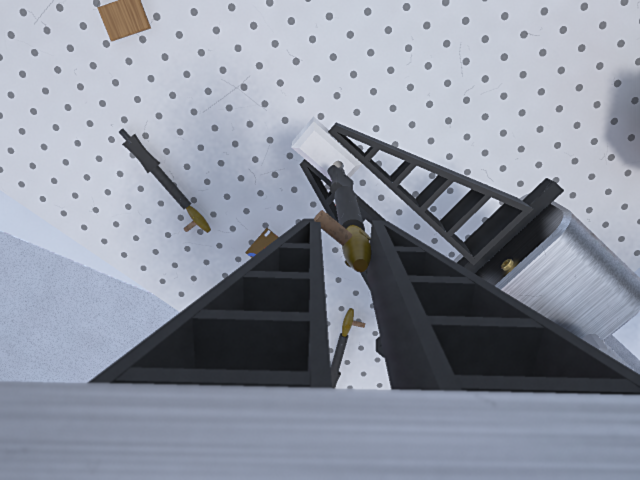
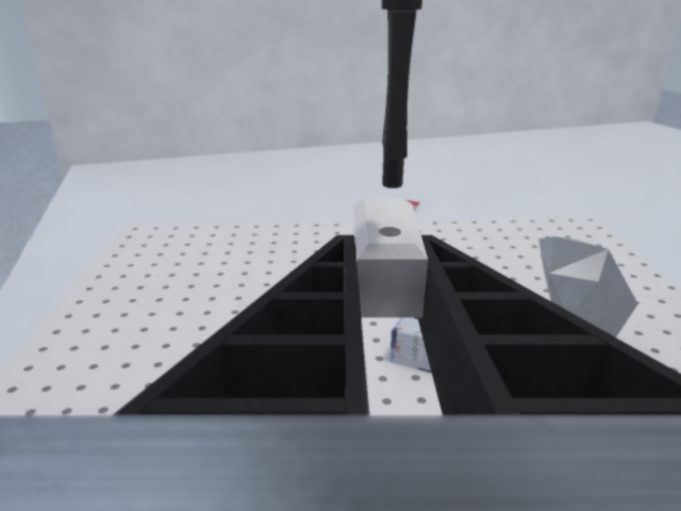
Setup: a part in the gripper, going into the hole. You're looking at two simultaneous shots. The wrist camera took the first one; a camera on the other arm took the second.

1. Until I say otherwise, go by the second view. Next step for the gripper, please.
It's lined up and straight, so push it straight in.
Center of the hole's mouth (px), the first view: (338, 166)
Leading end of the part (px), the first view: (339, 172)
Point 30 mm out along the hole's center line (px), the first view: (342, 186)
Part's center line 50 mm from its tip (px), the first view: (348, 214)
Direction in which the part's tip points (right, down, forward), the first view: [-0.02, -0.37, 0.93]
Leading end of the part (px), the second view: (392, 184)
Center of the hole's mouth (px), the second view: (390, 231)
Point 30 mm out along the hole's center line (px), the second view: (397, 78)
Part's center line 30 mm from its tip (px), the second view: (401, 15)
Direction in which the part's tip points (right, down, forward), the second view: [0.00, 0.87, 0.49]
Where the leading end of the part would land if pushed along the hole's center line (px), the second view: (389, 231)
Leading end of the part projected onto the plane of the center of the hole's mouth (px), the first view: (338, 166)
